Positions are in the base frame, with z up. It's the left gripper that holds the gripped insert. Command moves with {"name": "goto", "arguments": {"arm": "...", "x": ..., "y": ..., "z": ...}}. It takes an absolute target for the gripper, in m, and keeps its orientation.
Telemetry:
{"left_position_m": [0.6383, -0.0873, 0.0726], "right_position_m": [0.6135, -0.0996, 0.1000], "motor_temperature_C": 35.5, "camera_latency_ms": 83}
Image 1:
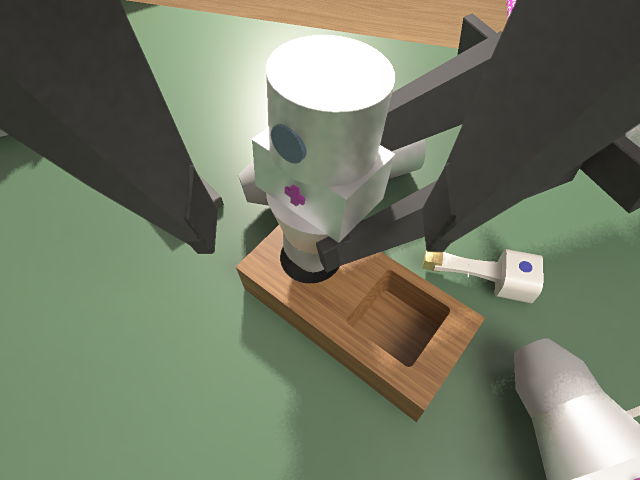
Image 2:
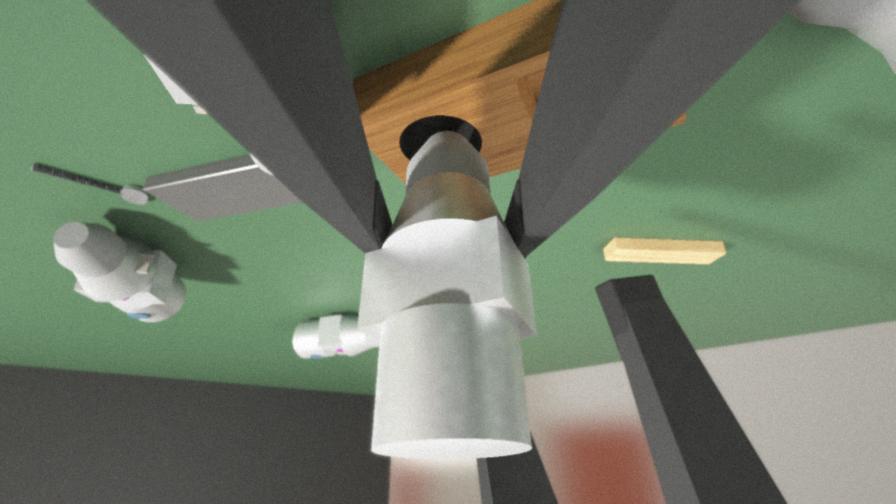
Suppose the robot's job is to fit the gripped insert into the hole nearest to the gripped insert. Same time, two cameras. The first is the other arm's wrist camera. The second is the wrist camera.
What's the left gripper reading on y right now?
-0.0873 m
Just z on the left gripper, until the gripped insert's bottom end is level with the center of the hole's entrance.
{"name": "goto", "arguments": {"arm": "left", "x": 0.6383, "y": -0.0873, "z": 0.0714}}
